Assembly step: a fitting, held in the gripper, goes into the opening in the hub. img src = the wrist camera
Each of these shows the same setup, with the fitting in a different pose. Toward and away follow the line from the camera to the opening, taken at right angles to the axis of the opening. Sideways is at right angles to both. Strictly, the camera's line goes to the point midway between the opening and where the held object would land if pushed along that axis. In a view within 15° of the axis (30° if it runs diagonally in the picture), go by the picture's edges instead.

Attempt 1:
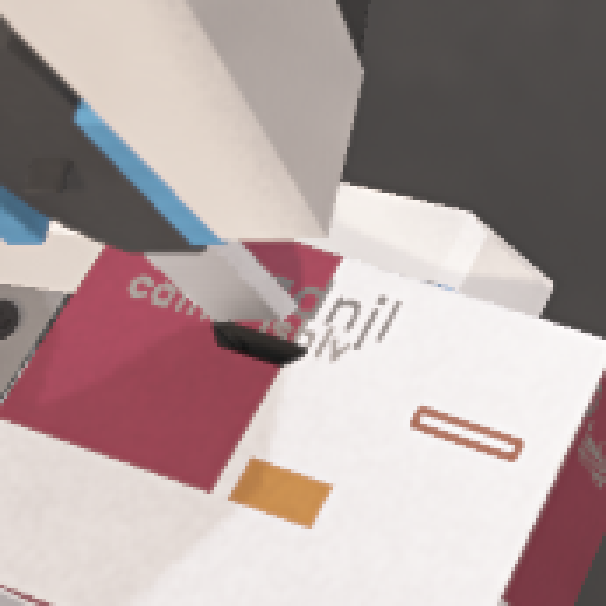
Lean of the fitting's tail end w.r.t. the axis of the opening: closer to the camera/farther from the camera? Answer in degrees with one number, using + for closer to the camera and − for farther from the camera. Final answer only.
0
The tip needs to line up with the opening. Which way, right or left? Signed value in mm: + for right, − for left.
-1

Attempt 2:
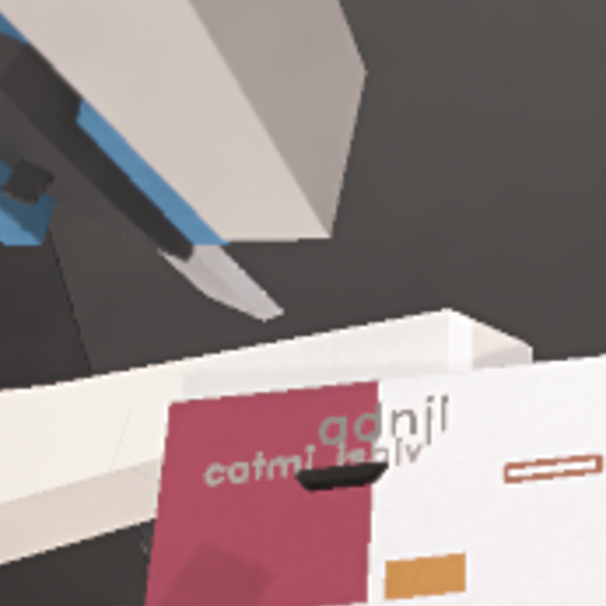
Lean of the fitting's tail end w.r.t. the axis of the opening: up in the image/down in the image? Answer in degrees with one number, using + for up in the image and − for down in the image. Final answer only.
-2

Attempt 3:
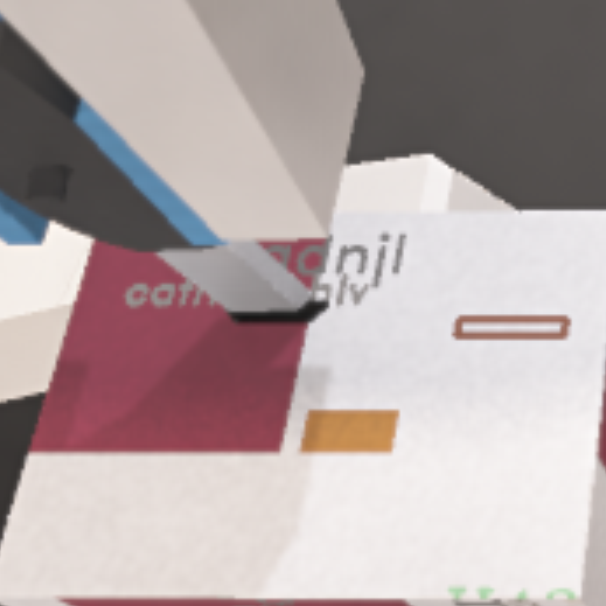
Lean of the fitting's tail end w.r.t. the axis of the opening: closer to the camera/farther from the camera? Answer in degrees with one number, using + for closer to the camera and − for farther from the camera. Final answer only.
0
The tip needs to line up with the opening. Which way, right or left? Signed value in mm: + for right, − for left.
0

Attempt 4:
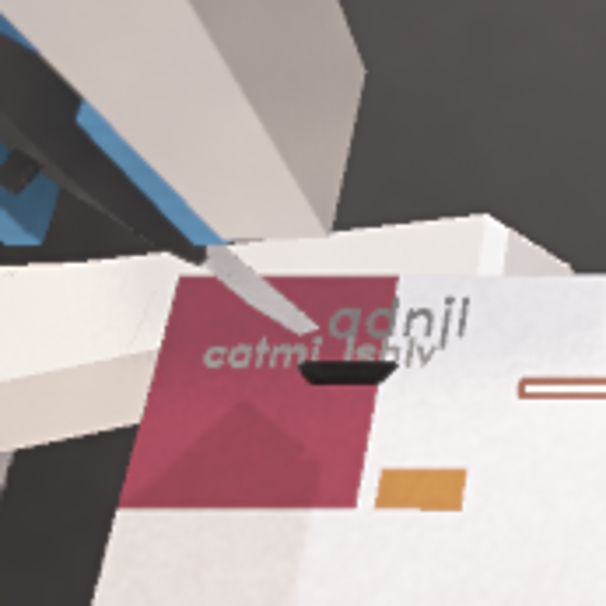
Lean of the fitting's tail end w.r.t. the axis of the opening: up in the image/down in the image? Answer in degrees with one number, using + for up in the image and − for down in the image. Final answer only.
0
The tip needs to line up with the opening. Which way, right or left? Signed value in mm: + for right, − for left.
2

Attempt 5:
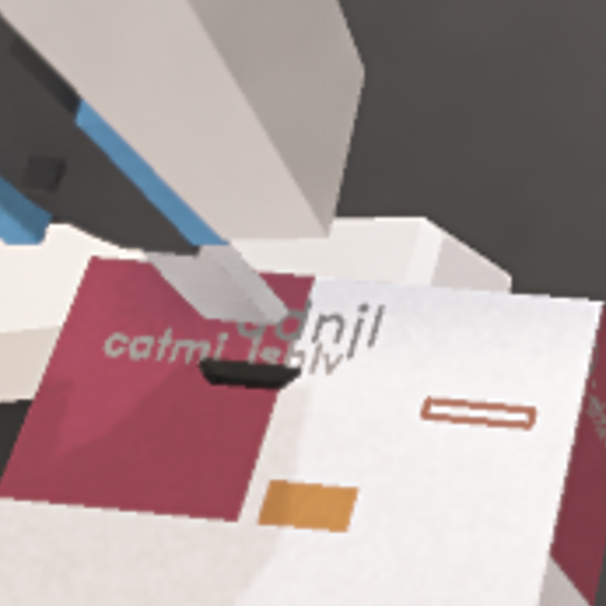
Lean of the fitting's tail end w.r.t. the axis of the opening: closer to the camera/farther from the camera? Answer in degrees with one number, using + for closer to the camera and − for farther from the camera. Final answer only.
0
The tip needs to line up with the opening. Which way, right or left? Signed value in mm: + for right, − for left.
-2

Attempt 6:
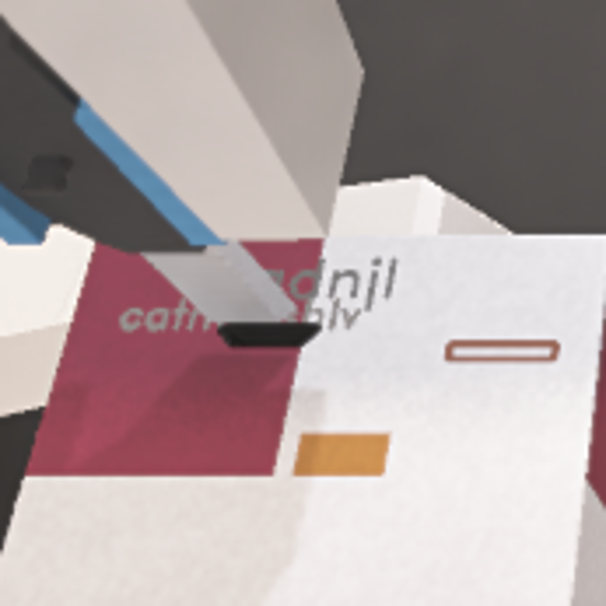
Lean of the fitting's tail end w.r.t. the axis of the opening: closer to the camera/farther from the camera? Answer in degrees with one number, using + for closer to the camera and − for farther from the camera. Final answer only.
0
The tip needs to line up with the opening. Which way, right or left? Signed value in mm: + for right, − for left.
0

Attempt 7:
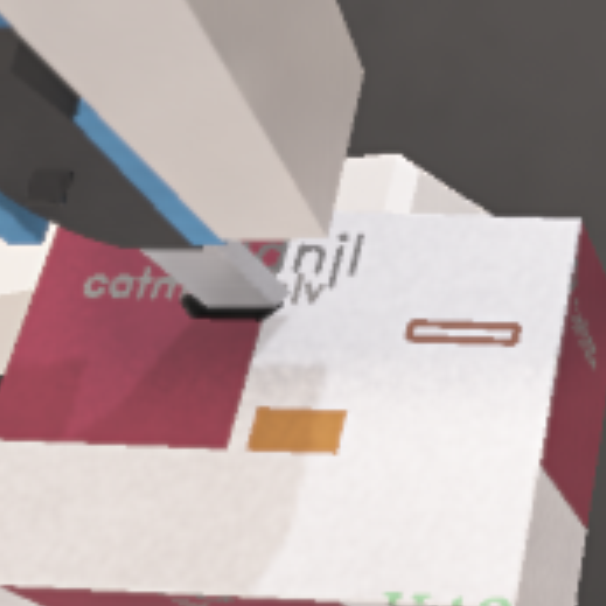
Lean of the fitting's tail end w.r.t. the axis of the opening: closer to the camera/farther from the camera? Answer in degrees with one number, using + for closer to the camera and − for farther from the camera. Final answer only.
4
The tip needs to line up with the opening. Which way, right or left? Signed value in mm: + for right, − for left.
-1

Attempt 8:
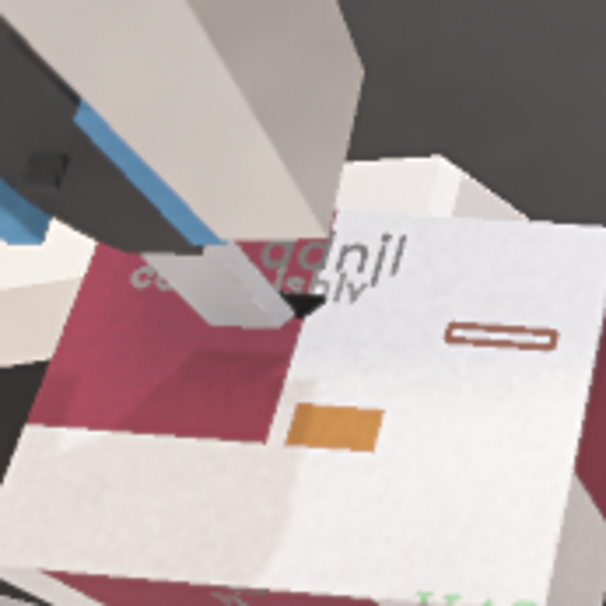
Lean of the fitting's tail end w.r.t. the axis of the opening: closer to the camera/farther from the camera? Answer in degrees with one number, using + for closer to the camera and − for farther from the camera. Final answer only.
0
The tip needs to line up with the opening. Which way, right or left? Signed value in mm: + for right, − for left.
2
